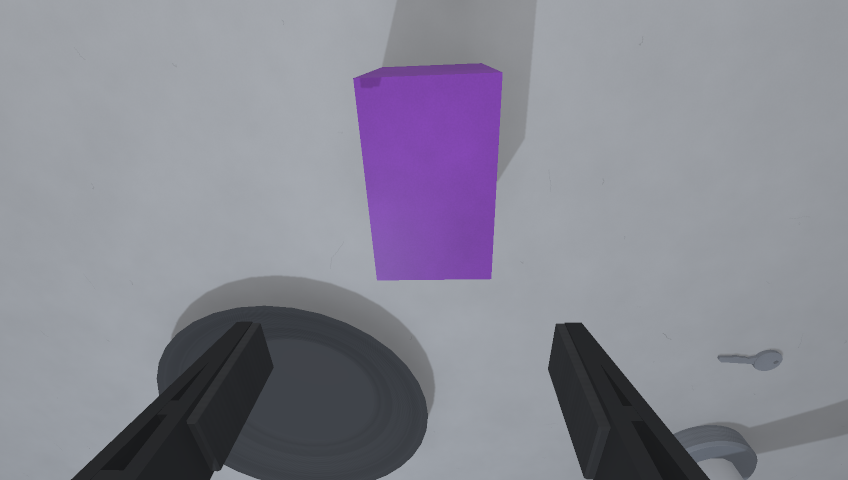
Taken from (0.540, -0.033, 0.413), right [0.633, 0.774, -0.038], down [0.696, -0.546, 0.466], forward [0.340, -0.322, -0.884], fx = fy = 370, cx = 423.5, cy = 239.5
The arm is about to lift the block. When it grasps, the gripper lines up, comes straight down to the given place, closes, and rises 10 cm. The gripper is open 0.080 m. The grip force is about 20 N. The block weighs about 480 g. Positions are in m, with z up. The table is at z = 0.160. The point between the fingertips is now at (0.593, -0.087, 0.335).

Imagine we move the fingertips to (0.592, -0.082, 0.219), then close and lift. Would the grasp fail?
No
